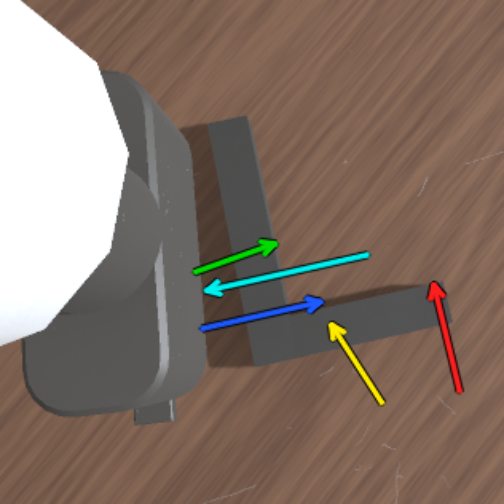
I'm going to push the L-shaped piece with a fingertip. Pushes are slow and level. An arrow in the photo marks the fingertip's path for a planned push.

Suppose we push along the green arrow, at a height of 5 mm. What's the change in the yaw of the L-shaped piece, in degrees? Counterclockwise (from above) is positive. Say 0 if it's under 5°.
-12
